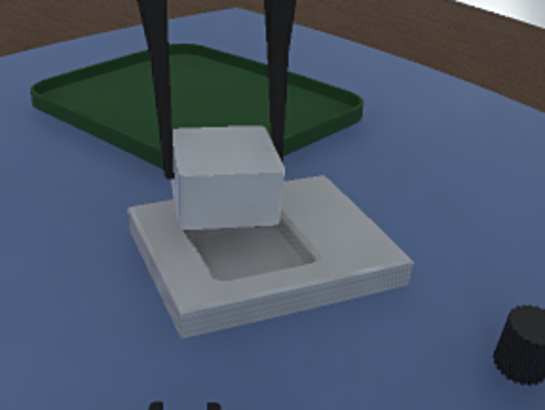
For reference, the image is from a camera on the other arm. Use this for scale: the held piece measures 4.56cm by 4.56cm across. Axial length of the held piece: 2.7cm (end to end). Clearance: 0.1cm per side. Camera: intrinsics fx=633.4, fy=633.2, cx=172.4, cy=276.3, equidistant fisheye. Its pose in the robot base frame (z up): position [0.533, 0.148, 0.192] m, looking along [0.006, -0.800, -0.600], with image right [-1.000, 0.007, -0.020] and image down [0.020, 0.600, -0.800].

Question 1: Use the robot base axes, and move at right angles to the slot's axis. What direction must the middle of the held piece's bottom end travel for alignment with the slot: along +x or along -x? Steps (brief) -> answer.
Move right ≈ 12.6 mm, along [-0.99, 0.11, 0.00]
Move farther from the camera ≈ -19.5 mm, along [-0.11, -0.99, 0.00]
x: 12.6 × -0.99 + -19.5 × -0.11 = -10.3 mm
=> -x
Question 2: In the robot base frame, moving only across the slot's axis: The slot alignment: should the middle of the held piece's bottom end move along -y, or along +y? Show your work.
Move right ≈ 12.6 mm, along [-0.99, 0.11, 0.00]
Move farther from the camera ≈ -19.5 mm, along [-0.11, -0.99, 0.00]
y: 12.6 × 0.11 + -19.5 × -0.99 = 20.7 mm
=> +y
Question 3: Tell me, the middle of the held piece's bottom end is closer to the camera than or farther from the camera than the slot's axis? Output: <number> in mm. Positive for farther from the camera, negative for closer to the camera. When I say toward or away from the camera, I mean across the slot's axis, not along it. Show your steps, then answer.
Bottom at (223, 200), slot at (248, 239)
Gap along the axis ≈ 8.7 mm
Pushed straight in, it lands at (222, 215)
Its miss has a component of 22.5 px farther from the camera
Scale that way ≈ 1.15 px/mm
Offset = 22.5 / 1.15 = 19.6 mm
=> 19.6
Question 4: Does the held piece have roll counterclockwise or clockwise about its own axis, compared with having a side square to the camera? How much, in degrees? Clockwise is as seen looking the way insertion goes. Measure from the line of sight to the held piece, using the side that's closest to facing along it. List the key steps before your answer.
Across its bottom, its midline runs from (174, 202) to (270, 198)
Square to the camera, that would run from (174, 198) to (271, 202)
So it's rolled about 10° counterclockwise
=> 10° counterclockwise
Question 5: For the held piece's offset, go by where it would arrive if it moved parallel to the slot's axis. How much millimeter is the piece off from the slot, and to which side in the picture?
12.6 mm to the left
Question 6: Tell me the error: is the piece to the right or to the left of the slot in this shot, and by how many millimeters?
To the left, 12.6 millimeters
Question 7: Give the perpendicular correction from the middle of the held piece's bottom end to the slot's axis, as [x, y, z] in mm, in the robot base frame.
[-10.4, 20.8, 0.0]
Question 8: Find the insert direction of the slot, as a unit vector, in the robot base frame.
[0.00, 0.00, -1.00]
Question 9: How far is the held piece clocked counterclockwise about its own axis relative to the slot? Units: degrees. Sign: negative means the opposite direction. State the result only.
-12
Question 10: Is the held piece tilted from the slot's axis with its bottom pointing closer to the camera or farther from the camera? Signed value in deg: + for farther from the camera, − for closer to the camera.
2
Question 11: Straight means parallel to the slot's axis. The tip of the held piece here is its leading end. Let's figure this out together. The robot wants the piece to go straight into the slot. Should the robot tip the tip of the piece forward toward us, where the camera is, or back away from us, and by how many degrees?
Forward toward us, 2 degrees.
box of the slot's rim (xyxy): [182, 205, 319, 280]
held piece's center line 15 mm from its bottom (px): (224, 172)
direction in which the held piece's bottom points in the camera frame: [0.01, 0.78, 0.63]
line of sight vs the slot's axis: 57°
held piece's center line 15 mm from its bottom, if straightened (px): (223, 171)
